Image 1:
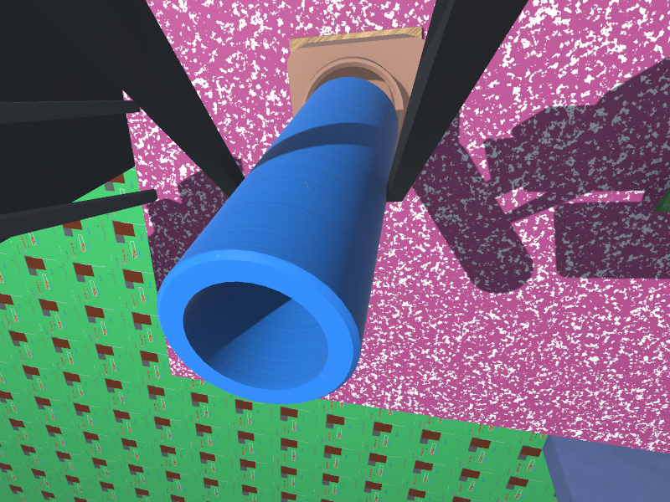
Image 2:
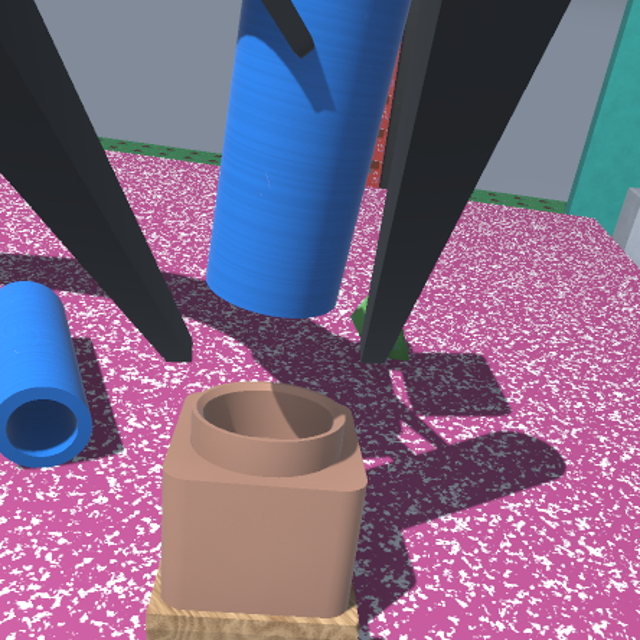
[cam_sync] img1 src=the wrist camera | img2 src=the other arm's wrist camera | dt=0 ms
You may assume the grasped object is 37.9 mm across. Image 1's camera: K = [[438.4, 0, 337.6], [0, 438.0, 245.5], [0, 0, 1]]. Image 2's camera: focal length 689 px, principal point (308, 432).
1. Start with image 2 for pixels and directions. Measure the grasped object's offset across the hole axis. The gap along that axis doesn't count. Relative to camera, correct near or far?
Far
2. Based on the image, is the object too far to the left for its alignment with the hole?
Yes
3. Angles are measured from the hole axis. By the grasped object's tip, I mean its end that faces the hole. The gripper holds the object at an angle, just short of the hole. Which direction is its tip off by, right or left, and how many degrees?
Left, 6 degrees
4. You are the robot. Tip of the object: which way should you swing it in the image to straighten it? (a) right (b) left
a
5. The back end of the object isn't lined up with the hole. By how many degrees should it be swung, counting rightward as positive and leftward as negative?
-6°
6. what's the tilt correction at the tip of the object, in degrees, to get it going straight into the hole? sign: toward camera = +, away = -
+10°
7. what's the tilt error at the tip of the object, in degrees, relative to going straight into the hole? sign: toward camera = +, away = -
-10°
